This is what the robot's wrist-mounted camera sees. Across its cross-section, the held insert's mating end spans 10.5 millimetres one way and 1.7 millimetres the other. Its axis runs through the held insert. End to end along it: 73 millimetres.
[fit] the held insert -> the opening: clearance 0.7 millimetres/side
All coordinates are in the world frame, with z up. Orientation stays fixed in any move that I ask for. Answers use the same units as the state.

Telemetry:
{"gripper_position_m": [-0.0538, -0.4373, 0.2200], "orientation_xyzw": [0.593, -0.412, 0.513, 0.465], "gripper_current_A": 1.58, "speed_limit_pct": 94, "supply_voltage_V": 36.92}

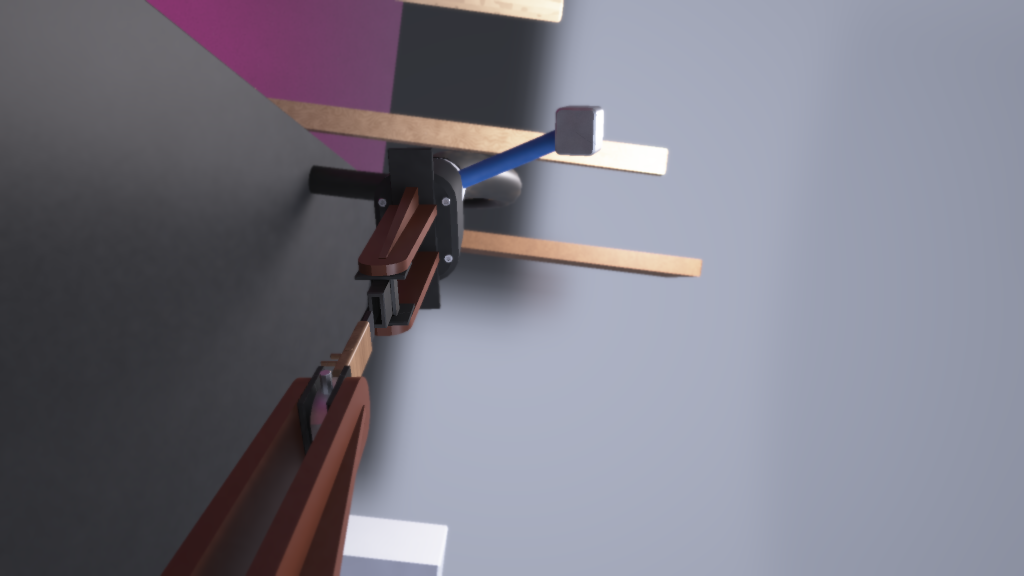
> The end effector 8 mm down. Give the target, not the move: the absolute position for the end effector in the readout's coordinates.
[-0.0538, -0.4373, 0.2120]
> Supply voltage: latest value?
36.92 V
